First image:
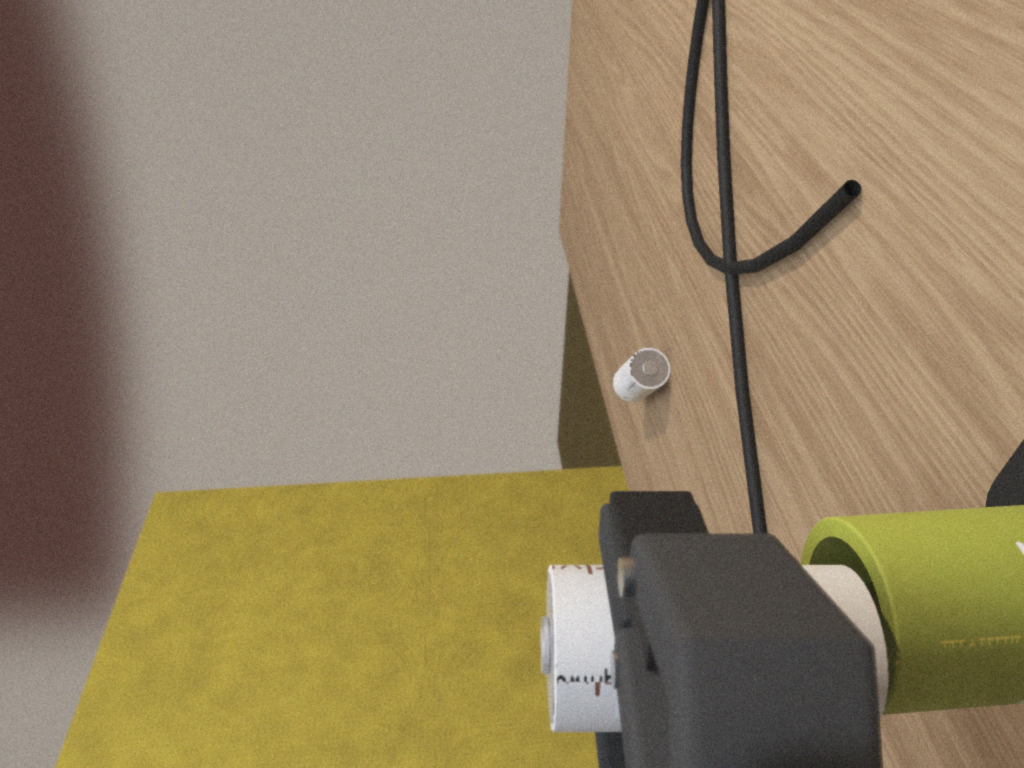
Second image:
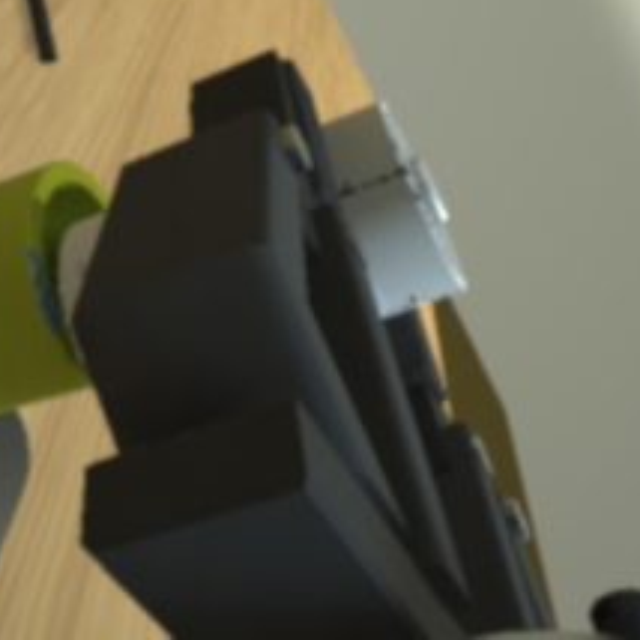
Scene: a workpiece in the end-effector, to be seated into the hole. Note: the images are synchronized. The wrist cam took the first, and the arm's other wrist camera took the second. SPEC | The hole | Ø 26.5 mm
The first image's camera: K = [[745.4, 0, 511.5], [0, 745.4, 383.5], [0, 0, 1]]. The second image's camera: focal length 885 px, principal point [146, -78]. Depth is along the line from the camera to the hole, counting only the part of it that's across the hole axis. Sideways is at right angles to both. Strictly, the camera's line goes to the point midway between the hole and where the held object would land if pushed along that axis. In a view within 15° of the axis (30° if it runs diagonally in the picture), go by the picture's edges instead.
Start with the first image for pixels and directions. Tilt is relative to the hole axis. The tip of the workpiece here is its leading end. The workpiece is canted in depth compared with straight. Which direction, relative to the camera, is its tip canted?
Toward the camera

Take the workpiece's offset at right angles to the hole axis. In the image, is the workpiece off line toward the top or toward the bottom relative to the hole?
Toward the bottom

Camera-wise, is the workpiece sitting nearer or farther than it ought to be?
nearer

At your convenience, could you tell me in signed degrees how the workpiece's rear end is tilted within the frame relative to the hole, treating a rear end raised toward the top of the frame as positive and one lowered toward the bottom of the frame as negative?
+4°
